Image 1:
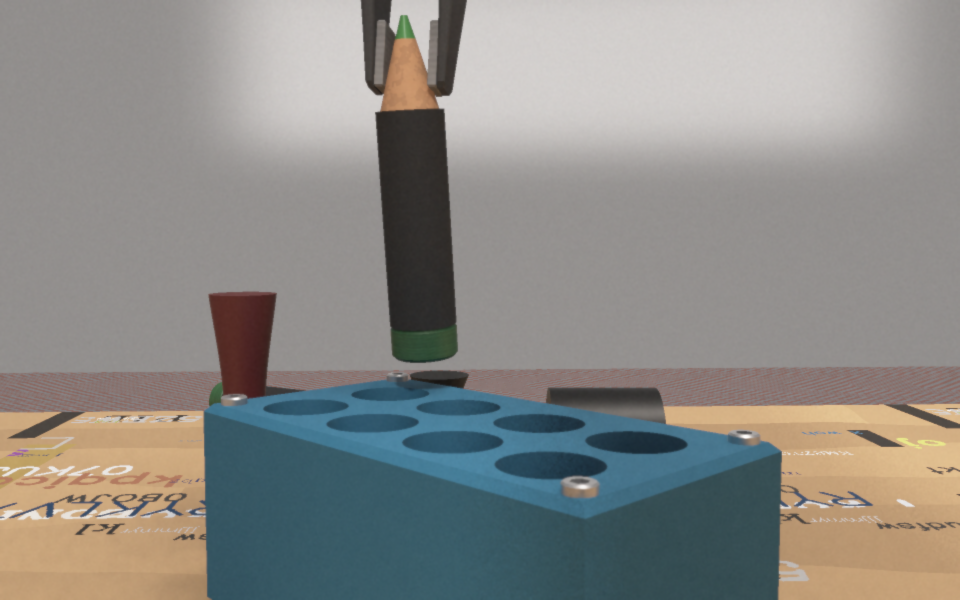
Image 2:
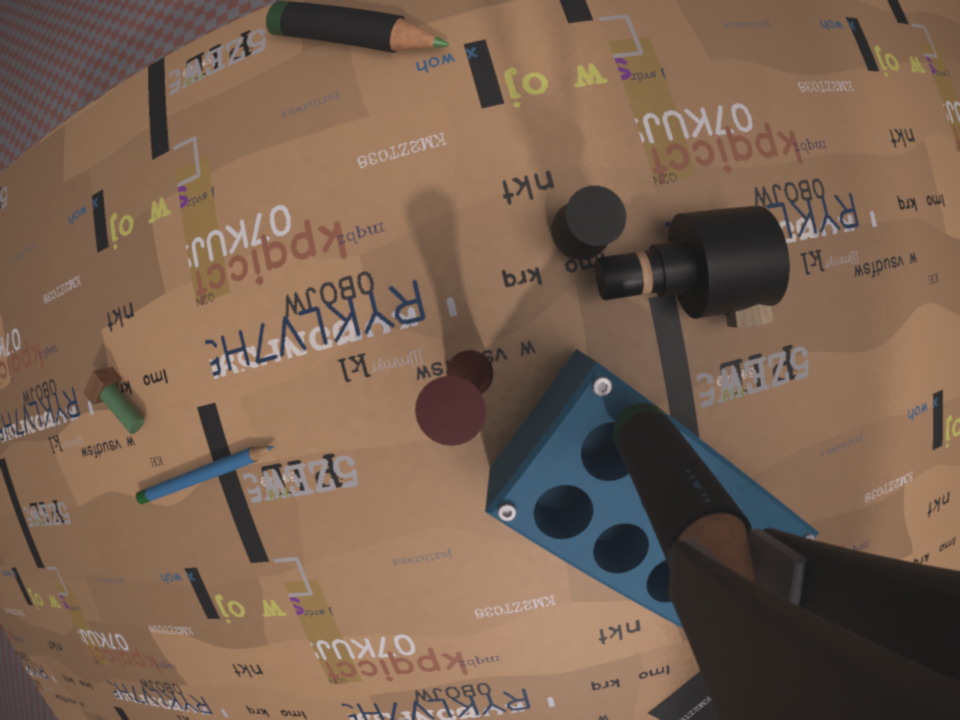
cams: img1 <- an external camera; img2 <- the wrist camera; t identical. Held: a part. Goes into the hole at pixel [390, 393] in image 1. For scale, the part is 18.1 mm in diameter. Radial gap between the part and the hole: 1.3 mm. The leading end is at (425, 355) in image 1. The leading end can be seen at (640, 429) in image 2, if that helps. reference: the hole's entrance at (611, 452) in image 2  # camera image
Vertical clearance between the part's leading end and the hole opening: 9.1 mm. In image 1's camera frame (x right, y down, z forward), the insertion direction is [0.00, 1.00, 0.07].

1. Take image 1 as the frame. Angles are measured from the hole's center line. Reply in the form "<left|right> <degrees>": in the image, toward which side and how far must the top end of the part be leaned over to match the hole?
right 3

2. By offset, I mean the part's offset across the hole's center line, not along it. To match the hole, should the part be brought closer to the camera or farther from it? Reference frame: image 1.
Closer

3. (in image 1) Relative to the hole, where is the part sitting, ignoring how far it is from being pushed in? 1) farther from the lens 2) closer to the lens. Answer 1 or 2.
1

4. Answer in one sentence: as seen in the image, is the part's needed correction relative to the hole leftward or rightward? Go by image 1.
Its needed correction is leftward.

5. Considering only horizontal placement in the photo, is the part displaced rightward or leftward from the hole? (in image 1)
It's displaced rightward.

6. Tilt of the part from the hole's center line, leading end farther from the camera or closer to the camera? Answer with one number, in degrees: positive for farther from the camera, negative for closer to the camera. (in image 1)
6

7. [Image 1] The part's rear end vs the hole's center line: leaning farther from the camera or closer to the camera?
closer
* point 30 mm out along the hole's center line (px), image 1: (389, 280)
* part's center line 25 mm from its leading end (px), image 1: (419, 265)
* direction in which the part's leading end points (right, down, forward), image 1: [0.05, 0.98, 0.18]
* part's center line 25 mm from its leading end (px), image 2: (660, 462)
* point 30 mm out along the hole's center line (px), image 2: (632, 483)
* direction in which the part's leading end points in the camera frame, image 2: [0.08, -0.22, 0.97]
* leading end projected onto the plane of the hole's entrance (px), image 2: (633, 422)
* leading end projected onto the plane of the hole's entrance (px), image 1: (425, 388)
